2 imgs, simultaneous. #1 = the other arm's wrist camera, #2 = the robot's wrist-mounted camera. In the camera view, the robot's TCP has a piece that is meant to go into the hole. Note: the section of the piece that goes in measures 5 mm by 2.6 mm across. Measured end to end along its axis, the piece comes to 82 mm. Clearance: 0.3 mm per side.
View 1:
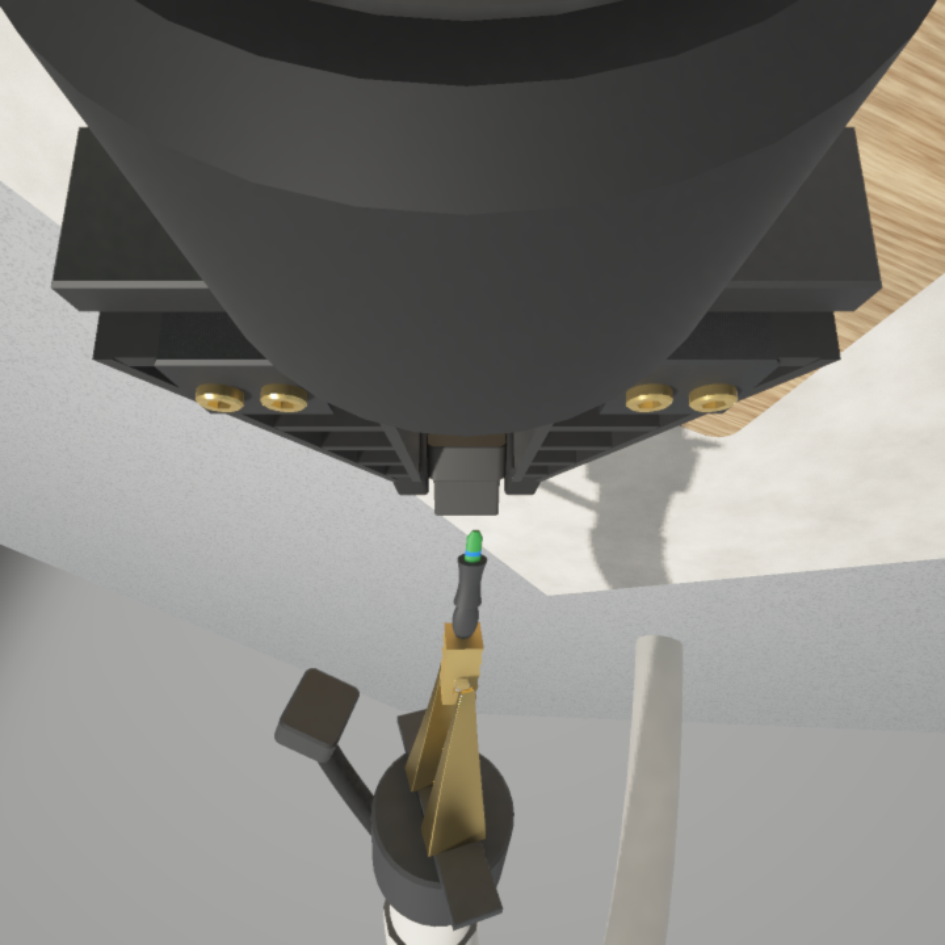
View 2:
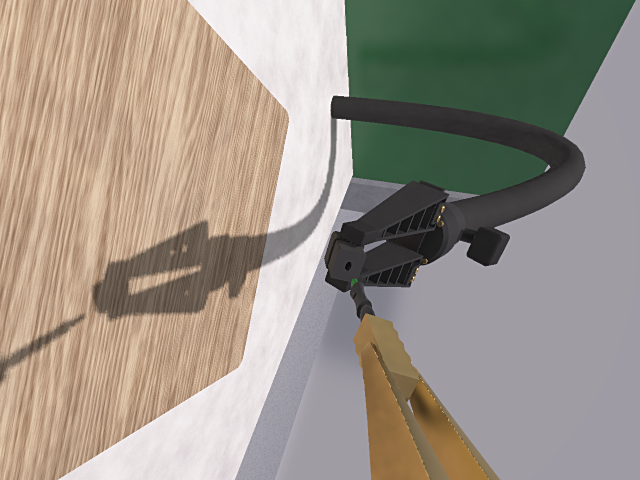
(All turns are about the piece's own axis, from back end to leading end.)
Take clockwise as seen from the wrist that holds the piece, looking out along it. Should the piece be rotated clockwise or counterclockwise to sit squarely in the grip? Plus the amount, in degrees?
Clockwise, 12.7°
